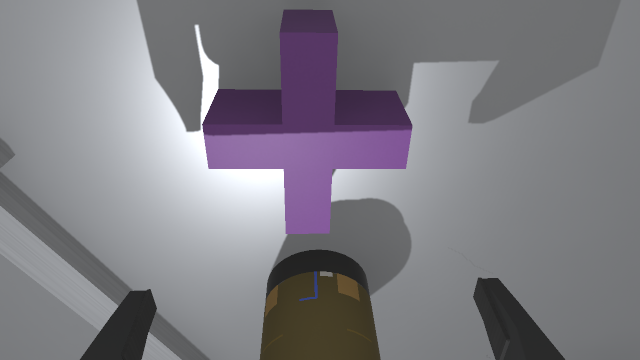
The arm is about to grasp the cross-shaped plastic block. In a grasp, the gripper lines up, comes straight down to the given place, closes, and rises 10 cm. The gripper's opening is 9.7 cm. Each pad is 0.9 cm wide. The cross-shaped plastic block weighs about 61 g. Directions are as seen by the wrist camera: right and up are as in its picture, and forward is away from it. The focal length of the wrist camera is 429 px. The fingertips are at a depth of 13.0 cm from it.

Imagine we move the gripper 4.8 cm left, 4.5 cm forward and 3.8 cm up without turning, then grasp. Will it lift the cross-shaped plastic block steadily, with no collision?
No
